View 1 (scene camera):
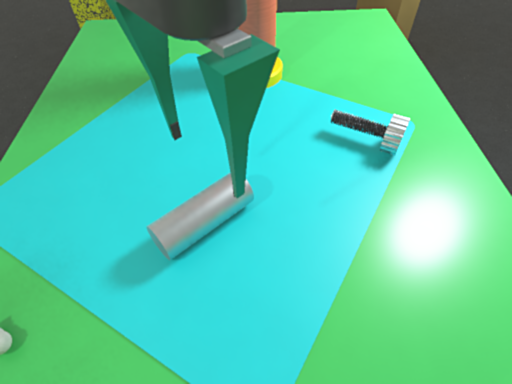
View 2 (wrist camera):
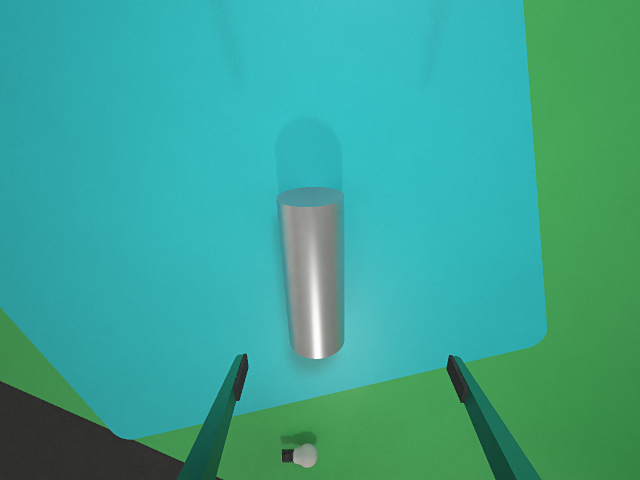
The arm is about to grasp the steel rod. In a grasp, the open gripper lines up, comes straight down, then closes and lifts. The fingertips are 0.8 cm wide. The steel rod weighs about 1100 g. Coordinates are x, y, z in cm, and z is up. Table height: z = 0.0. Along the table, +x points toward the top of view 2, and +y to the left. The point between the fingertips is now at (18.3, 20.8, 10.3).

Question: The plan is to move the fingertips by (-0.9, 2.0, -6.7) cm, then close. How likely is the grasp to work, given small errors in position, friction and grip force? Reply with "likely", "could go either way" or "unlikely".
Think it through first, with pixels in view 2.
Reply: Open fingertips: (240, 291) and (377, 292)
Their height above the table: 3.6 cm
Way in: clear.
The fingers overlap it by 0.5 cm from their tips.
They meet a corner or a slope.
That's too steep for friction to hold.
Answer: unlikely

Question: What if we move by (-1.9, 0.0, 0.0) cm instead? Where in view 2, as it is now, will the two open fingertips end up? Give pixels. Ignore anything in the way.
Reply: (251, 390) and (440, 392)

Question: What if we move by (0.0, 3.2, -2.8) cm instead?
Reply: (197, 319) and (365, 319)

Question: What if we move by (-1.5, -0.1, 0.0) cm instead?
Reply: (252, 385) and (443, 387)

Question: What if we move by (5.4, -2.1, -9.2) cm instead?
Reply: (304, 184) and (445, 184)
